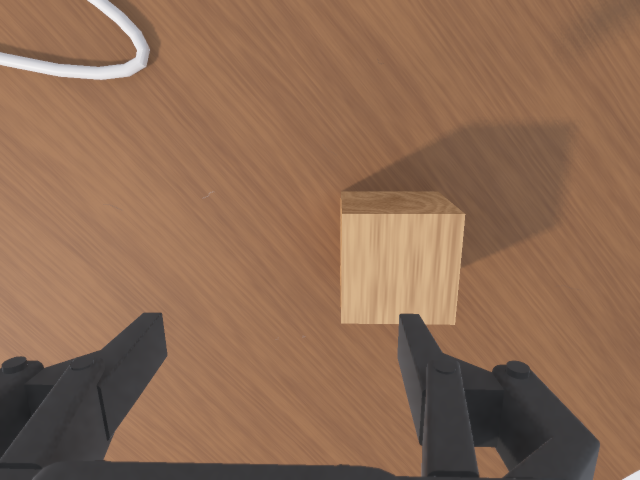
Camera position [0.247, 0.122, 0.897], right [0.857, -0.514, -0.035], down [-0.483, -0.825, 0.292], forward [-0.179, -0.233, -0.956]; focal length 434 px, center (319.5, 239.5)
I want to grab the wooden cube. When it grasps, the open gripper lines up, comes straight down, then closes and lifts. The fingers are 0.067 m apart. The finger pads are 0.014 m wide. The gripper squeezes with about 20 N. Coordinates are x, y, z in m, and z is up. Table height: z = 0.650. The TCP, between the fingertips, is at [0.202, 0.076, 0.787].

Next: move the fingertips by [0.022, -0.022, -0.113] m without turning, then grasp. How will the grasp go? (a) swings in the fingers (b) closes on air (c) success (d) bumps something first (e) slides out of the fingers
d

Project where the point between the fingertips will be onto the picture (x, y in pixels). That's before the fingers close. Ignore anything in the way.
[363, 243]

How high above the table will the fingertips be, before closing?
0.024 m

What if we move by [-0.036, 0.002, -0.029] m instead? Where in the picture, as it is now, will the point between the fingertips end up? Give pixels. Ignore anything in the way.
[203, 336]

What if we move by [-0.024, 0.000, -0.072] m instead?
[255, 279]

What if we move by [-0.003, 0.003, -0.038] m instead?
[282, 281]

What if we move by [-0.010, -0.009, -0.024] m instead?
[277, 333]

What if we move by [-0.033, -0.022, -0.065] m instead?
[263, 334]

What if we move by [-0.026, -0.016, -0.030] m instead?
[254, 361]

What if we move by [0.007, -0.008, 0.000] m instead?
[314, 345]

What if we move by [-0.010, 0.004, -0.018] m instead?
[254, 312]
